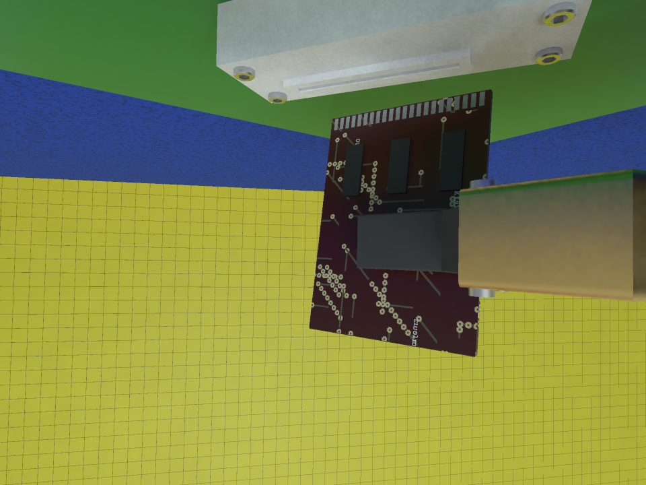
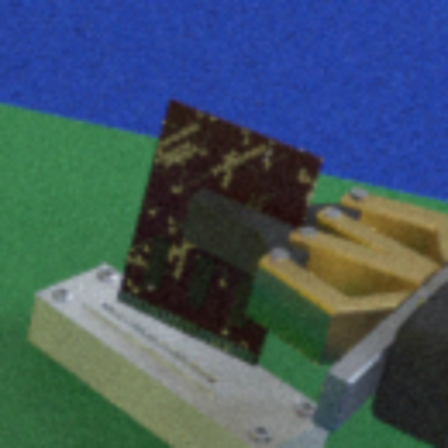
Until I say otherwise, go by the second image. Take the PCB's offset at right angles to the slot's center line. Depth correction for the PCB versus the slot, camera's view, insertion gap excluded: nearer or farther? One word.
farther
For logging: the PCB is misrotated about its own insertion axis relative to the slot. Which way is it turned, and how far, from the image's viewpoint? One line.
counterclockwise 11 degrees
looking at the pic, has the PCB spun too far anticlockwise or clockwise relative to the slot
anticlockwise
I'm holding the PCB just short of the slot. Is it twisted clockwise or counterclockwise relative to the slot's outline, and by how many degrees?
Counterclockwise, 11 degrees.
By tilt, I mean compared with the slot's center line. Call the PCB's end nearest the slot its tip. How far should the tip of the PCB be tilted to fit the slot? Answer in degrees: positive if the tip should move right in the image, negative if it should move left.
+2°
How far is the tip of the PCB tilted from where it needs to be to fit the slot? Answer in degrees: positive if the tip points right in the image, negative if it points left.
-2°
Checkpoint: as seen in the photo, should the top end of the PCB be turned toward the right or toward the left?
left
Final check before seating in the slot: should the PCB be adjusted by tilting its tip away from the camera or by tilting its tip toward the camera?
It should be adjusted by tilting its tip 7° away from the camera.
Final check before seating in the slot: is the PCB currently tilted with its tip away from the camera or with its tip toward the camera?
It is tilted with its tip 7° toward the camera.
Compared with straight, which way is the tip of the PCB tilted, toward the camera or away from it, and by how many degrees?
Toward the camera, 7°
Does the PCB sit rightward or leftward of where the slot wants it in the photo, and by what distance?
Rightward, 7.0 mm
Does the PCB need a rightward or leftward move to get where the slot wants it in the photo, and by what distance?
Leftward, 7.0 mm
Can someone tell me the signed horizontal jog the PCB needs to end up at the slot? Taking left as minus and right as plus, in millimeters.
-7.0 mm
